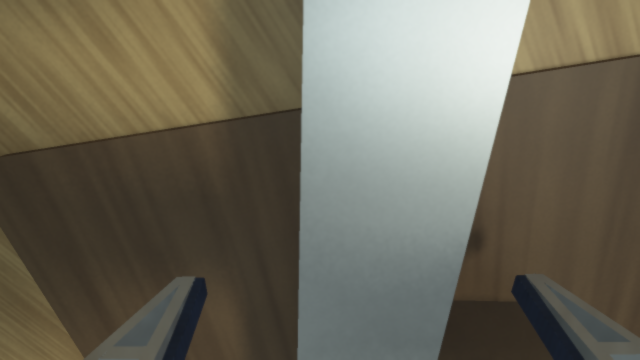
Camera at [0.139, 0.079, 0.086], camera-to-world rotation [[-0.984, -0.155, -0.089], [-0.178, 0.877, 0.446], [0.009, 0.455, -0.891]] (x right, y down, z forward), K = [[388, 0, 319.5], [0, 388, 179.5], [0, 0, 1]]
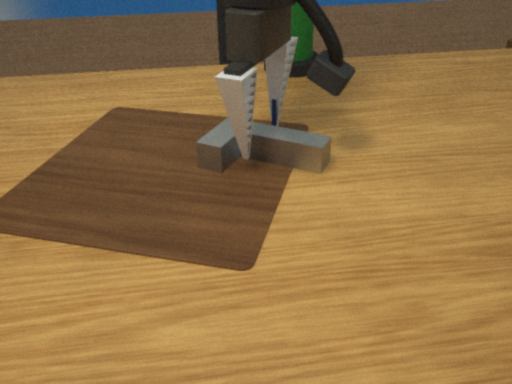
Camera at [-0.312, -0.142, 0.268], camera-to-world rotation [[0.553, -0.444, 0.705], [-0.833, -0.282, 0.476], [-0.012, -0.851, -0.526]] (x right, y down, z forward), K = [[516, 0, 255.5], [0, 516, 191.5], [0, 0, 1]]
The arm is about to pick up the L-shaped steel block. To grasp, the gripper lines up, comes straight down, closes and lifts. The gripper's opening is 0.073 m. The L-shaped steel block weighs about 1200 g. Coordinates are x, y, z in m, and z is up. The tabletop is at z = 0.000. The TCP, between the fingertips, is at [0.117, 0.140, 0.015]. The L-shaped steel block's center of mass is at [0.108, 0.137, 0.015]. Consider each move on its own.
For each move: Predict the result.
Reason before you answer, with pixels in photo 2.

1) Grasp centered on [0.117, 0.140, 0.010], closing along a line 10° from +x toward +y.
Open fingertips: [248, 160] and [273, 132]
Their height above the table: 0.010 m
Way in: clear.
The fingers overlap it by 0.020 m from their tips.
Width at the pads: 0.029 m
Once gripped, the pads press on it head-on.
Weight: about 1200 g
Center of mass: [259, 145], 0.008 m horizontally from the middle of where it's gripped
The pads can hold that.
Answer: It's held firmly, and lifts cleanly.

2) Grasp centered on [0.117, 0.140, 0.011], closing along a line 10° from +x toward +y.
Open fingertips: [247, 159] and [272, 131]
Their height above the table: 0.011 m
Way in: clear.
The fingers overlap it by 0.019 m from their tips.
Width at the pads: 0.029 m
Once gripped, the pads press on it head-on.
Weight: about 1200 g
Center of mass: [259, 145], 0.008 m horizontally from the middle of where it's gripped
The pads can hold that.
Answer: It's held firmly, and lifts cleanly.

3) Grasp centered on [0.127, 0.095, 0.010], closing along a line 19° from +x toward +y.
Open fingertips: [295, 168] and [307, 137]
Their height above the table: 0.010 m
Way in: clear.
The fingers overlap it by 0.020 m from their tips.
Width at the pads: 0.030 m
Once gripped, the pads press on it about 10° from head-on.
Weight: about 1200 g
Center of mass: [259, 145], 0.046 m horizontally from the middle of where it's gripped
That's more twist than the pads can resist.
Answer: It swings in the fingers, since they grip too far from its center of mass.
